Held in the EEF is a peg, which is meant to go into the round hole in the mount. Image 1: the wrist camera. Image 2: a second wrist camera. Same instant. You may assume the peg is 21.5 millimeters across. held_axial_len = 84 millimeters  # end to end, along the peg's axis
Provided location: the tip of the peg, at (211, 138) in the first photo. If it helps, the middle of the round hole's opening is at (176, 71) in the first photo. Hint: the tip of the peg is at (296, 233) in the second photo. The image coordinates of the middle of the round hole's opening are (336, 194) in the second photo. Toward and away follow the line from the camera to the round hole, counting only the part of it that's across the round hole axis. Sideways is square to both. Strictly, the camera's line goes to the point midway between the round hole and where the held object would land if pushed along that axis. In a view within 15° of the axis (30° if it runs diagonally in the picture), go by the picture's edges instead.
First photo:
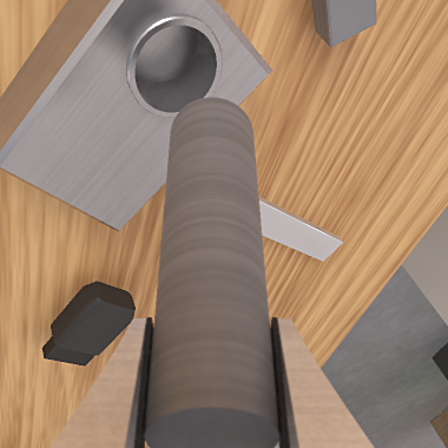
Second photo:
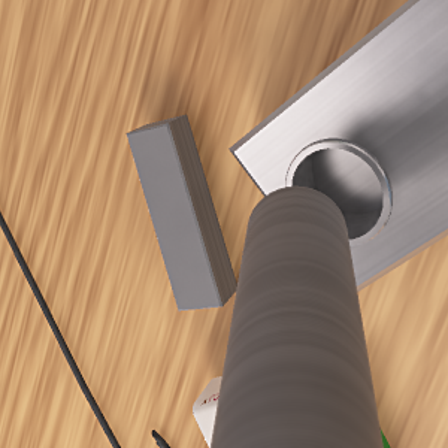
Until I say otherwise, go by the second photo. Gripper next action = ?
Tilt the peg's tail end 19° left, pivoting on its tip. Move the peg 2.1 mm toward the bottom of the picture. Then push it straight in.
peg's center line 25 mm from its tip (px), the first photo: (211, 200)
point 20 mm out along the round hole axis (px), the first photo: (198, 109)
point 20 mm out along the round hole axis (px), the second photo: (312, 225)
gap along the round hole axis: 29.9 mm
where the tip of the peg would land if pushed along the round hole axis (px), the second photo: (335, 186)
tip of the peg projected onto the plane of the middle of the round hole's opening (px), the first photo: (178, 78)
